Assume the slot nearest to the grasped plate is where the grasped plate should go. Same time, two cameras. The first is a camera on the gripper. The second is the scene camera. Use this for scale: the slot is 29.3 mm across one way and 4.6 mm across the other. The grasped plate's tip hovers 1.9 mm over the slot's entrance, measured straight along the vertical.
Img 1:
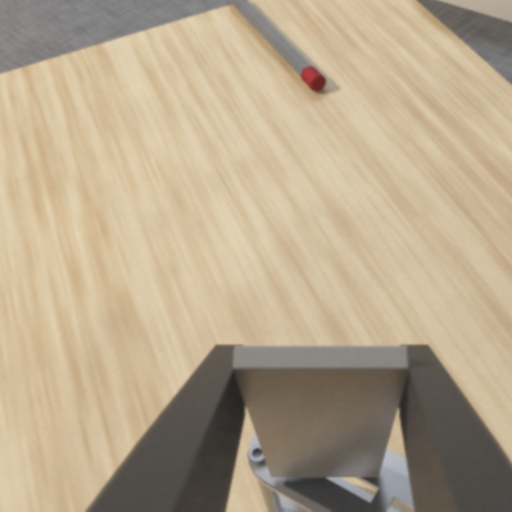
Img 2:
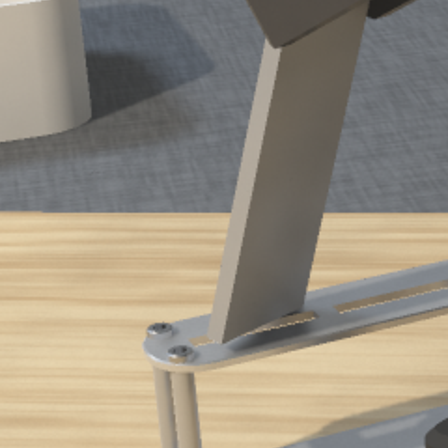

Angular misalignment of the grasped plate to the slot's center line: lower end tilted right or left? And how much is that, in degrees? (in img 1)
Left, 2 deg
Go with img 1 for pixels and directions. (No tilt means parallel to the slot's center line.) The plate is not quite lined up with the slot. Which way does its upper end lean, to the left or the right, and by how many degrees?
To the right, 2°
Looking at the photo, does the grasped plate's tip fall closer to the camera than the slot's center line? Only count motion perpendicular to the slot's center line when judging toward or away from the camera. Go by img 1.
Yes
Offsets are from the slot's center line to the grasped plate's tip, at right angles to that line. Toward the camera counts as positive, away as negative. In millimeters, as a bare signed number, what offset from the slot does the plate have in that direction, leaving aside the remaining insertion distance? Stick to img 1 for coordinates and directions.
1
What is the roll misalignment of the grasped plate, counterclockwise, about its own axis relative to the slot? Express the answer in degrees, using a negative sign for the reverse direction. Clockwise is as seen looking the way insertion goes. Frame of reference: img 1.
31
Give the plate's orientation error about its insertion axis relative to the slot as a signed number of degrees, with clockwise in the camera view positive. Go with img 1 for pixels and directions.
-31°
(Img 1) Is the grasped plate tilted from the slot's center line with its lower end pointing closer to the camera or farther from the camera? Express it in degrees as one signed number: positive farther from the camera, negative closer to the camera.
16
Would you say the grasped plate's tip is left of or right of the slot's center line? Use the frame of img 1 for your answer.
Left
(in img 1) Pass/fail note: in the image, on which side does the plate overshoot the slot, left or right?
Left
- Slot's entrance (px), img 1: (327, 469)
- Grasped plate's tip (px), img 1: (324, 469)
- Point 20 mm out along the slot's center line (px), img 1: (320, 432)
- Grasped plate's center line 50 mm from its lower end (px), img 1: (323, 422)
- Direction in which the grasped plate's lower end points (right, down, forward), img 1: [0.00, 0.50, 0.87]
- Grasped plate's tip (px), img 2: (255, 322)
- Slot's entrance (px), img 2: (254, 328)
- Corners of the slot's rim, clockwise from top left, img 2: (187, 339), (313, 310), (320, 317), (194, 346)
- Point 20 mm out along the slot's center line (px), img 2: (246, 243)
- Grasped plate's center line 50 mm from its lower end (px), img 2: (299, 114)
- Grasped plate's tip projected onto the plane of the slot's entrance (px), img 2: (256, 330)
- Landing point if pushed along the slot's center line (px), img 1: (325, 472)
